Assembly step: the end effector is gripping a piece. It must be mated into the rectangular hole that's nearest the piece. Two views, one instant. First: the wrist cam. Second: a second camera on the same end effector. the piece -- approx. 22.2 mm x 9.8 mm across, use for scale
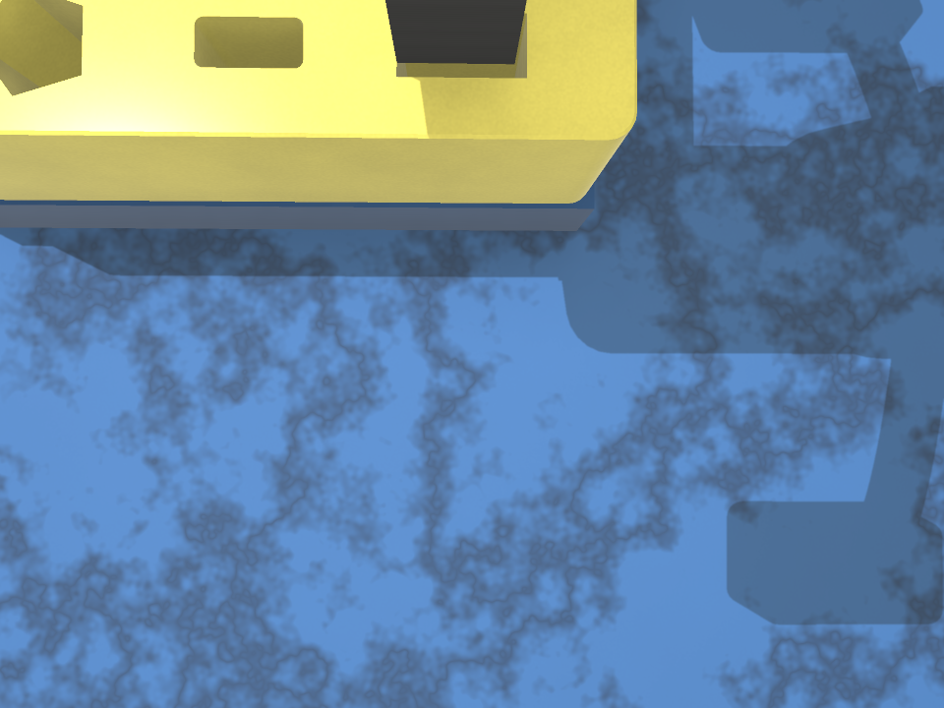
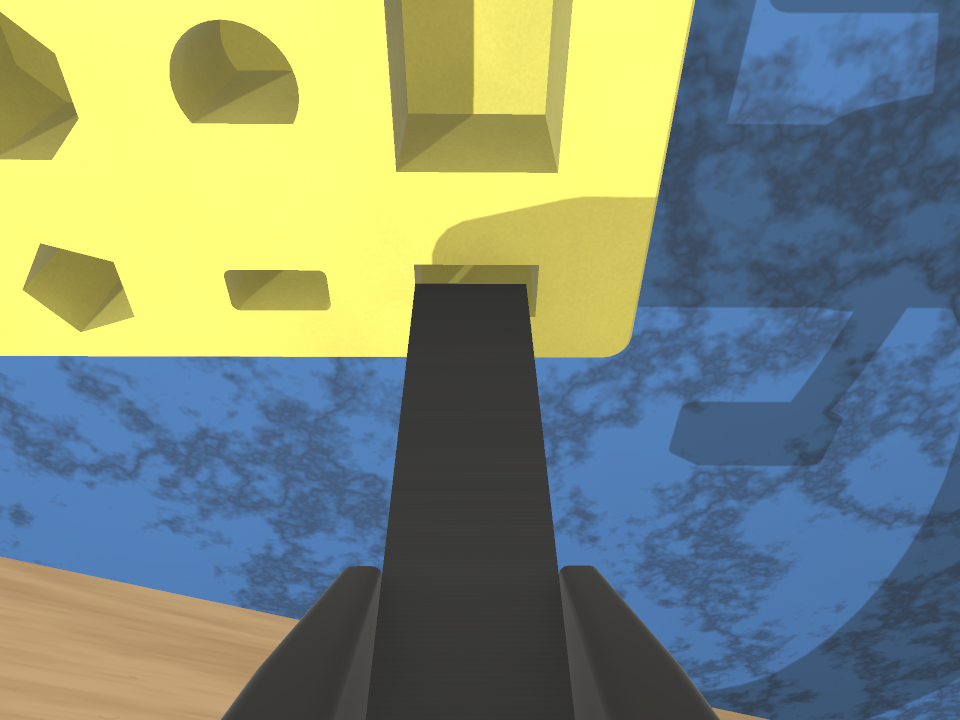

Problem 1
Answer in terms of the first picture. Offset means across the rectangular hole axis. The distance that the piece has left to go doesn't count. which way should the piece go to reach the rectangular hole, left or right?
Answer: right
